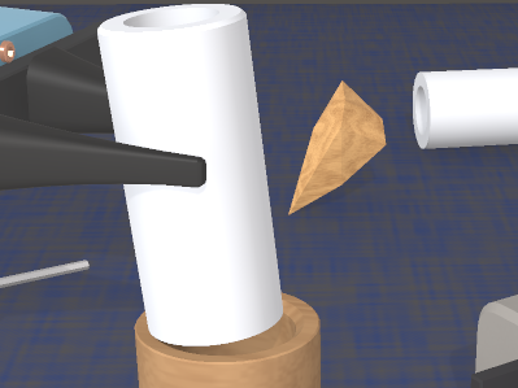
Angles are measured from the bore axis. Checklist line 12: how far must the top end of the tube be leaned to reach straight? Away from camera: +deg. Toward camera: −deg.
-2°
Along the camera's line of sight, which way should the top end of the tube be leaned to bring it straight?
Toward the camera
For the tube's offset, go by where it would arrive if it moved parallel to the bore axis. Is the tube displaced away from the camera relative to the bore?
No
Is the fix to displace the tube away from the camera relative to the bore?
Yes
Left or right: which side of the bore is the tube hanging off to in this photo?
left
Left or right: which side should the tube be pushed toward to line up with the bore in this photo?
right
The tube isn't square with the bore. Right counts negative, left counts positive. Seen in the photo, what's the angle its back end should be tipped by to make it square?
-5°
